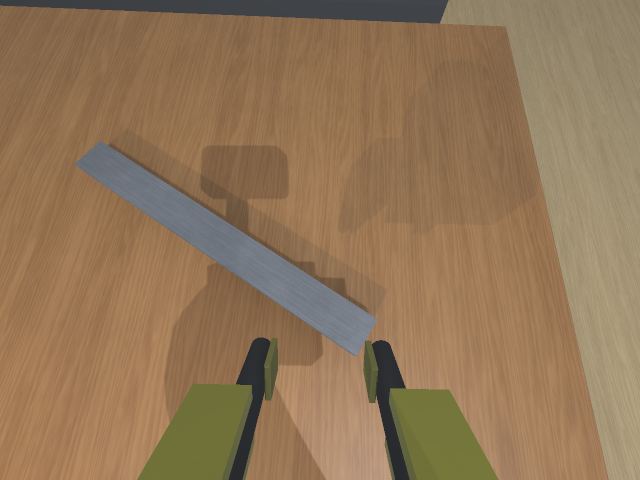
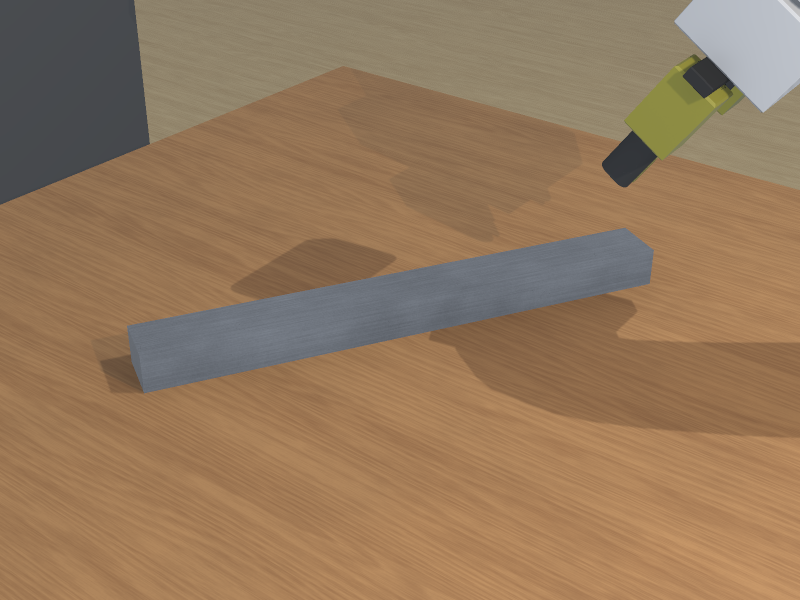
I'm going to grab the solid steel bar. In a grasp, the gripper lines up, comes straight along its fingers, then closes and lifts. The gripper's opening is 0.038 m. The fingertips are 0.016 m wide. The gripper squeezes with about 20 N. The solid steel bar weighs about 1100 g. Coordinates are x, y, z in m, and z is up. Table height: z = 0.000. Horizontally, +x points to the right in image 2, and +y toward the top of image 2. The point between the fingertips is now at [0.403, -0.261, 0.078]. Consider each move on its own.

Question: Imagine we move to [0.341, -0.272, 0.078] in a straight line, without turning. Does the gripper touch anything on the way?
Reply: No

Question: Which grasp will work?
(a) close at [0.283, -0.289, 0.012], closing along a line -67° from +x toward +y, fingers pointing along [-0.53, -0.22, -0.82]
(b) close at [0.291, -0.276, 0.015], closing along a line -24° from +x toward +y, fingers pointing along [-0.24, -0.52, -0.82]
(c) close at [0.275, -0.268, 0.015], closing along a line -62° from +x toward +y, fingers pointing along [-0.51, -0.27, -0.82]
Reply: (a)

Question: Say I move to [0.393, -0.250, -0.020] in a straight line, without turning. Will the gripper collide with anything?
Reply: Yes

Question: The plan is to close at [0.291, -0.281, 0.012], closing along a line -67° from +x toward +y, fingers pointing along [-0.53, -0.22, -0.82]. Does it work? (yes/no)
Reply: yes

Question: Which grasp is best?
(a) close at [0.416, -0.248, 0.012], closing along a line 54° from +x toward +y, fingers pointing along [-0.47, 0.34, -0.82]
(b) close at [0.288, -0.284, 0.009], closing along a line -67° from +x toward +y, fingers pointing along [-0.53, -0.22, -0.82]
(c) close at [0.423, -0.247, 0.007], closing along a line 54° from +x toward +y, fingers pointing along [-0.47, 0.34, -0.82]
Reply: (b)

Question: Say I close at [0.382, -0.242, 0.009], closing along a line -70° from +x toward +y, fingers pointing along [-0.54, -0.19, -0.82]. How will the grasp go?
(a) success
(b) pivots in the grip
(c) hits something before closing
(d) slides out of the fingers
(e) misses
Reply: b

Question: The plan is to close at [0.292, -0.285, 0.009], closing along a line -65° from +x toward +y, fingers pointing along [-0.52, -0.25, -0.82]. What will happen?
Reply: It's held firmly, and lifts cleanly.
